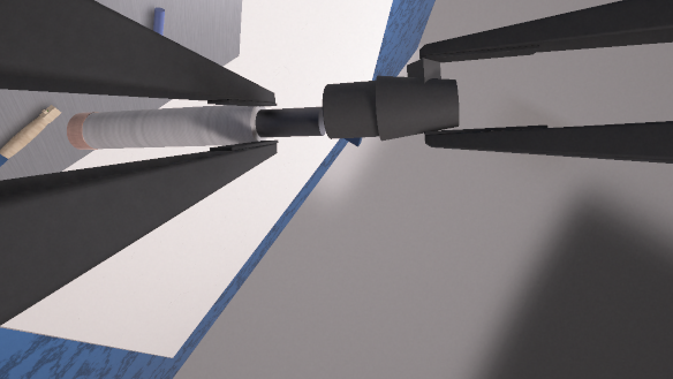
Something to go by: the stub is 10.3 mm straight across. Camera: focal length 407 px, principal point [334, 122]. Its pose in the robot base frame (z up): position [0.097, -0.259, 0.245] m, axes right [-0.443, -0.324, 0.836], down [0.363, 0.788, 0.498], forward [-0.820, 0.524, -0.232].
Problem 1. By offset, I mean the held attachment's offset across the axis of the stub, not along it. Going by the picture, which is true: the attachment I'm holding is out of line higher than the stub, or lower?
higher
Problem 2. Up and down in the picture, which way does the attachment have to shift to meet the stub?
Down
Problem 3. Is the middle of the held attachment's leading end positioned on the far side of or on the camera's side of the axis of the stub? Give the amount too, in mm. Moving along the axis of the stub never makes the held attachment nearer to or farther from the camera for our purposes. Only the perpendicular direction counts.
camera's side, 6 mm
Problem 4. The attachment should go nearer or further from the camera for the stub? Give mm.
Further, 6 mm.
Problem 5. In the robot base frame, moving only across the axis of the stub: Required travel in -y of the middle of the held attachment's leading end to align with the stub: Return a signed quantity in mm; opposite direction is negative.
-5
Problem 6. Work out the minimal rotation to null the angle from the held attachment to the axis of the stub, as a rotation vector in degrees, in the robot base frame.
[0, 2, 1]
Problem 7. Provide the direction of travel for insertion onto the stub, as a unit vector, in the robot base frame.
[0.23, 0.48, -0.85]
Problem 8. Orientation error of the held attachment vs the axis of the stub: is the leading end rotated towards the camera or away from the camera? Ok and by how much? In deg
towards, 2.5°
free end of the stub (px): [322, 121]
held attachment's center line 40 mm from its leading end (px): [452, 103]
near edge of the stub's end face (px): [318, 121]
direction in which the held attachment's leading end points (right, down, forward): [-0.98, 0.06, 0.21]
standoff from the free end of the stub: 4 mm
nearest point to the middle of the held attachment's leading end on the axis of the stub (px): [333, 120]
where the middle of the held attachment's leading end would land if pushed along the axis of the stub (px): [317, 112]
